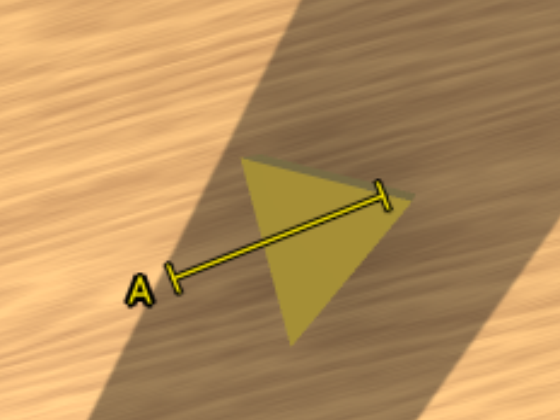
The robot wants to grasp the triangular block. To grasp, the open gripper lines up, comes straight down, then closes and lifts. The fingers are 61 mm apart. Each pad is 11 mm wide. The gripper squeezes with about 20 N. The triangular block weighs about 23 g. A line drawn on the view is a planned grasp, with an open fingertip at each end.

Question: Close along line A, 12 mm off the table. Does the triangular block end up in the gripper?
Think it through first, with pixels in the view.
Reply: Open fingertips: [173, 278] and [382, 195]
Way in: a finger hits the triangular block at [377, 192].
Answer: No.
